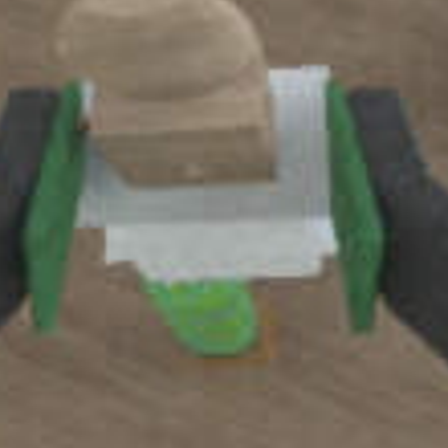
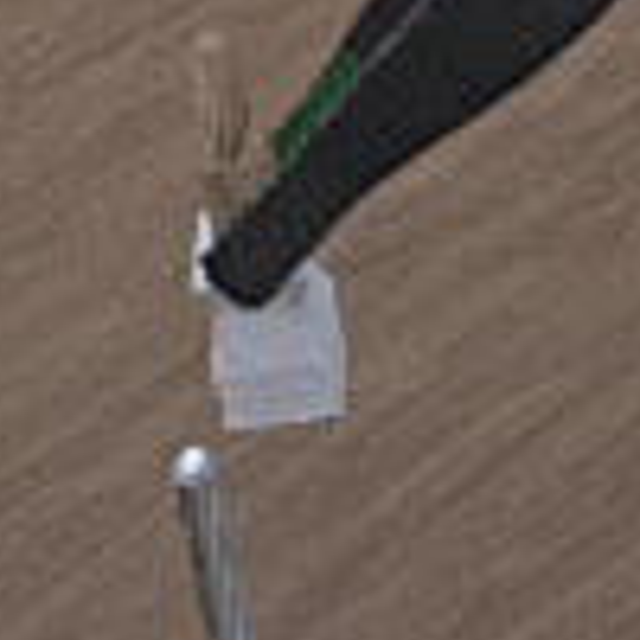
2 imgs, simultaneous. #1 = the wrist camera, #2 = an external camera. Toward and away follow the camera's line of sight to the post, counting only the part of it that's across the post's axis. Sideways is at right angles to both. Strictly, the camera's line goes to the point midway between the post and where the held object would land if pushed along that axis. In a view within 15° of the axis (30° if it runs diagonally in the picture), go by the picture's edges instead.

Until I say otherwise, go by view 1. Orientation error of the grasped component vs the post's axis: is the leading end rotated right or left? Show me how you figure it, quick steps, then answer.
Leading end at [232, 215]
30 mm back along its center line: [182, 103]
If it were straight, that would be at [198, 105]
The difference has a component of 13.9 px left
At about 11.85 px/mm, that's 13.9 / 11.85 = 1.2 mm
Its rear end leans asin(1.2 / 30) = 2° that way, so its leading end points right
Answer: right
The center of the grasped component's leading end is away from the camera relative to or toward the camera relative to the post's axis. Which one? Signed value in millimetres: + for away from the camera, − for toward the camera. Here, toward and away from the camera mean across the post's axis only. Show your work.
View 1: leading end at [232, 215], post at [118, 130]
View 2: leading end at [286, 390], post at [192, 460]
Let g be the gap along the axis, d the offset away from view 1's camera, and s the offset to the right in view 1
s ≈ 8.2 mm
In view 1 it looks -14.0 mm out along the axis: 0.43 g + 0.9 d - 0.07 s = -14.0
In view 2 it looks 6.5 mm out along the axis: 0.92 g - 0.1 d + 0.39 s = 6.5
Solving: g = 1.9 mm, d = -15.8 mm
Answer: -15.8
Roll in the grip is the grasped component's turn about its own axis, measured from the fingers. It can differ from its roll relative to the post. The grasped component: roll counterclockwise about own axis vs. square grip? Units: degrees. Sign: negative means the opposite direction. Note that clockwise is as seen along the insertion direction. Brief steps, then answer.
Across its leading end, its midline runs from [147, 218] to [319, 211]
Square in the fingers, that would run from [147, 219] to [319, 210]
So it's rolled about 1° clockwise
Answer: -1
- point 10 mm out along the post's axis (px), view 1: [100, 95]
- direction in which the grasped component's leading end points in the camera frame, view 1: [0.17, 0.36, 0.92]
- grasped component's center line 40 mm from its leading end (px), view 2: [222, 99]
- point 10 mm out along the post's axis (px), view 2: [176, 386]
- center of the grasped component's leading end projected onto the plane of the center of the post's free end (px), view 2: [289, 404]
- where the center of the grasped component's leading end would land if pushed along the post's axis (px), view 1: [234, 220]
